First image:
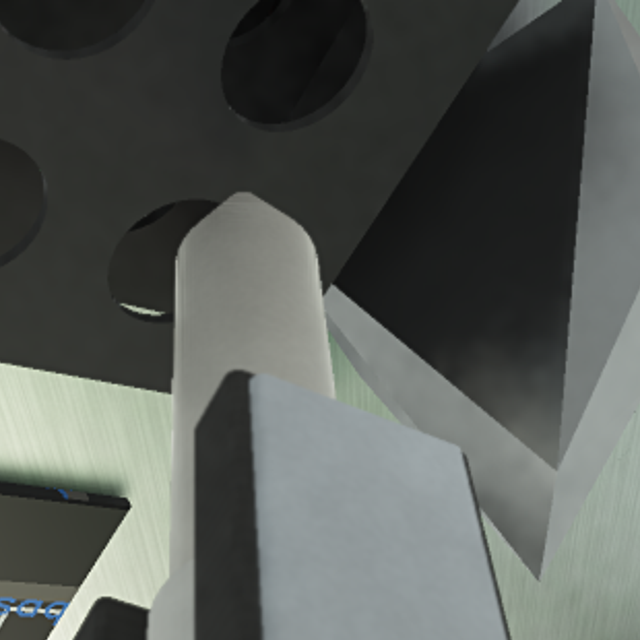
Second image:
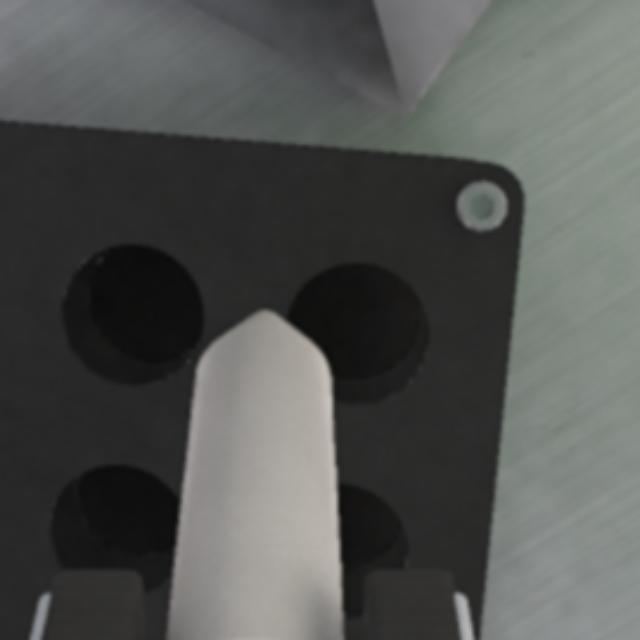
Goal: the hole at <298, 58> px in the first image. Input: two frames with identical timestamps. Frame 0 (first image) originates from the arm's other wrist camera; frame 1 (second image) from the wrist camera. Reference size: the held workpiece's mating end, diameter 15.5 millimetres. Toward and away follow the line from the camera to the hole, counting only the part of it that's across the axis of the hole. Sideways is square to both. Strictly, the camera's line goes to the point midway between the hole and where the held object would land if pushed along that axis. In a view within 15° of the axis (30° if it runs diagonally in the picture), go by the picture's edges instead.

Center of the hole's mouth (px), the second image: (132, 316)

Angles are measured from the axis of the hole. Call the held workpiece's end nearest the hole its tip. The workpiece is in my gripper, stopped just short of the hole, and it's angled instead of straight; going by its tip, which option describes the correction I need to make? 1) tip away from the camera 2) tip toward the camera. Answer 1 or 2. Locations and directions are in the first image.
2
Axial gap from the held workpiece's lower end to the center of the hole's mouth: 4.0 mm
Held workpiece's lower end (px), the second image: (265, 324)

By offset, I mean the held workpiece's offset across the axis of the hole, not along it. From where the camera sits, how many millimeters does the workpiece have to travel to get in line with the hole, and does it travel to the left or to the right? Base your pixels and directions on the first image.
14.6 mm, to the right
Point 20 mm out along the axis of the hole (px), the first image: (376, 155)
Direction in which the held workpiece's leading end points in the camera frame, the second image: [0.00, -0.49, 0.87]
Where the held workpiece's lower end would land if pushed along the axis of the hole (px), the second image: (266, 320)
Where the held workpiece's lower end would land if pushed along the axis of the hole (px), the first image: (230, 187)

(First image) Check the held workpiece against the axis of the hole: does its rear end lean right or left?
Left

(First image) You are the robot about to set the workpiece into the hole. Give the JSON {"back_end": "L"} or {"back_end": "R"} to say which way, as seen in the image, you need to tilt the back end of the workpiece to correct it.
{"back_end": "R"}
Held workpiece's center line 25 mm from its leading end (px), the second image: (261, 437)
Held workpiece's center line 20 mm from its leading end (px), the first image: (248, 300)

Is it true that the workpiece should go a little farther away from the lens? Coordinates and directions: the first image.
No

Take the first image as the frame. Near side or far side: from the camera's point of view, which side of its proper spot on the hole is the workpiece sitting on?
Far side
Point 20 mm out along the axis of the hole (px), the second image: (106, 338)
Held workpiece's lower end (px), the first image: (242, 206)
